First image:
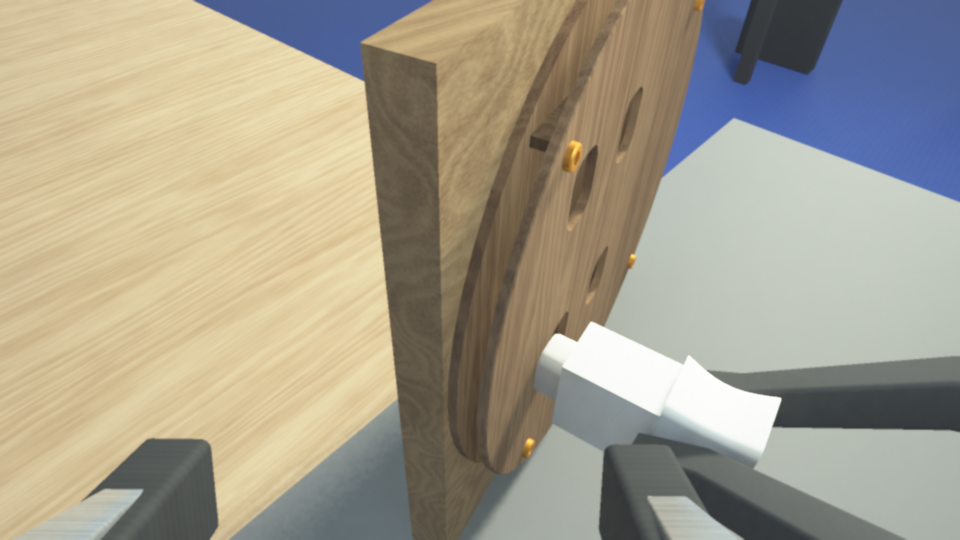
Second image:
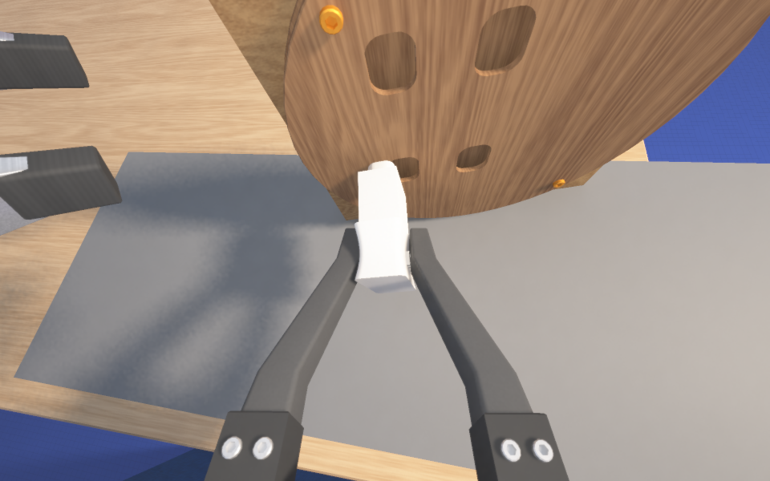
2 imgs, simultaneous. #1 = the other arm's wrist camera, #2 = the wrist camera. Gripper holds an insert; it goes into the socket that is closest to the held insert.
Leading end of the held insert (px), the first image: [545, 361]
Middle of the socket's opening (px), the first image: [556, 343]
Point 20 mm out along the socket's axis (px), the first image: [615, 368]
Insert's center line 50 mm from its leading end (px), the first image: [704, 442]
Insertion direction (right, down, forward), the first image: [-0.88, -0.35, 0.33]
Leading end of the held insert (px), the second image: [383, 171]
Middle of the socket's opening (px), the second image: [403, 170]
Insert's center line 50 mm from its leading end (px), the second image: [387, 262]
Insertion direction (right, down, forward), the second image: [-0.10, -0.93, 0.36]
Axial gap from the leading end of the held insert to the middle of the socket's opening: 0.7 mm
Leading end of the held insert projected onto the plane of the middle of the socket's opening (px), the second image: [383, 170]
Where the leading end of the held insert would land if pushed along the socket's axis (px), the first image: [543, 360]
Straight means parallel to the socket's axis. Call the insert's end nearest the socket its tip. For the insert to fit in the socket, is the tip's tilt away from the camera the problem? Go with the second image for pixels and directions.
No
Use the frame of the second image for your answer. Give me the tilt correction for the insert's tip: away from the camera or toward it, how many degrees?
Away from the camera, 2°
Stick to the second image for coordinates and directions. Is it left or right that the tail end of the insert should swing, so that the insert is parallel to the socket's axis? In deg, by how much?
Right, 3°
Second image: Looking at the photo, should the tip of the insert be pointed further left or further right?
It should be pointed further left.
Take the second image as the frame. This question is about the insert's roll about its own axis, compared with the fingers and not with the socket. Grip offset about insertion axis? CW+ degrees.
-12°
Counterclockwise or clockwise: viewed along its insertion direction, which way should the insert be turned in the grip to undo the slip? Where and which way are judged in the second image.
It should be turned clockwise in the grip.
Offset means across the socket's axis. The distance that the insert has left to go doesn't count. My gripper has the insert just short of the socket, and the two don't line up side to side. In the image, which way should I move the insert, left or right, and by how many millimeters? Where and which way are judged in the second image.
Right, 11.0 mm
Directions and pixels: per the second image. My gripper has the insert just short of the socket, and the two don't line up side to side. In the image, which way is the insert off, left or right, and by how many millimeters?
Left, 11.0 mm
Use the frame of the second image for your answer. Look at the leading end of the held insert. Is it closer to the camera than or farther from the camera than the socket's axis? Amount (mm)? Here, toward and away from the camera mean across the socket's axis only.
Closer, 3.1 mm
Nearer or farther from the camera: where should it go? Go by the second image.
farther
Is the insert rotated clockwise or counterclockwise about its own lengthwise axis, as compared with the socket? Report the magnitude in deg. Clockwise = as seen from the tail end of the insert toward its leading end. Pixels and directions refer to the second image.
Counterclockwise, 5°
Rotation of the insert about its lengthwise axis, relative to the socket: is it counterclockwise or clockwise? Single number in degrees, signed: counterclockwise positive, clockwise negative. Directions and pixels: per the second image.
5
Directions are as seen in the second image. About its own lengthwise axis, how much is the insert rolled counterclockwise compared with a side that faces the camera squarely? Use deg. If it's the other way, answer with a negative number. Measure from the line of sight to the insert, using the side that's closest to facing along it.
11
